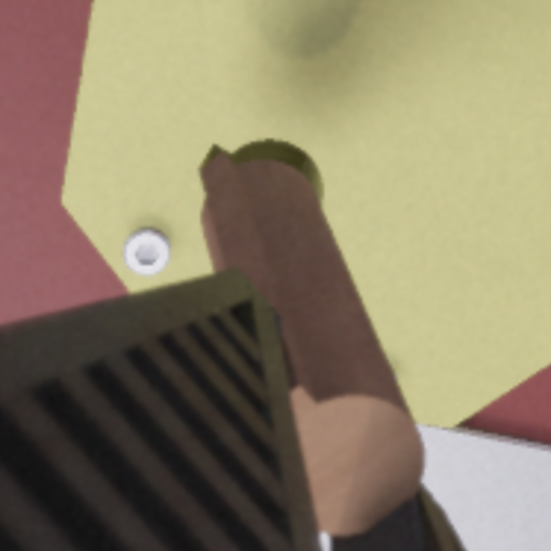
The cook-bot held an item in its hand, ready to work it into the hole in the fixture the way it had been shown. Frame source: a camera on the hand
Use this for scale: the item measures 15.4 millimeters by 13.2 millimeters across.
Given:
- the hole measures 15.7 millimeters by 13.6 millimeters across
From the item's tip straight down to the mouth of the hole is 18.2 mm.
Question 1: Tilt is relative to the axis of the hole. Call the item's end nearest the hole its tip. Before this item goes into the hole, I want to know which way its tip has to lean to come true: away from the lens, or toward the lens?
Away from the lens
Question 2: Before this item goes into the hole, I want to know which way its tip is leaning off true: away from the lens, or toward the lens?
Toward the lens
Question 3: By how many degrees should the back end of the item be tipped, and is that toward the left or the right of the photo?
4°, toward the left.
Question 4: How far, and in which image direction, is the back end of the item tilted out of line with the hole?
4° to the right
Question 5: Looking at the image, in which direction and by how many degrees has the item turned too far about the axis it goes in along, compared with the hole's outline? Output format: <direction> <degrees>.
clockwise 18
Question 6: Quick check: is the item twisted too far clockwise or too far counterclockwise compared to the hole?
clockwise
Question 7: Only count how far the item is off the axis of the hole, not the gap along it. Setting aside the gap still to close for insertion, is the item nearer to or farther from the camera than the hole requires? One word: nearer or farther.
nearer
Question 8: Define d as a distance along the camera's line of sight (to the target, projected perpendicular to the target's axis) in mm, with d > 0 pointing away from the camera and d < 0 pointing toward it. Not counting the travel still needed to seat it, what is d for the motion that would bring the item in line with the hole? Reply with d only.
3.7
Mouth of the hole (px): (268, 192)
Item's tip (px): (260, 215)
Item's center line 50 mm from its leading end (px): (344, 456)
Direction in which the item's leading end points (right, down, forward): [-0.14, -0.34, 0.93]
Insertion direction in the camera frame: [-0.06, -0.26, 0.97]
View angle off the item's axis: 25°
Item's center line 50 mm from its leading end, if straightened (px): (296, 412)
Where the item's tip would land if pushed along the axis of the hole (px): (251, 166)
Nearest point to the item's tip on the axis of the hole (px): (278, 244)
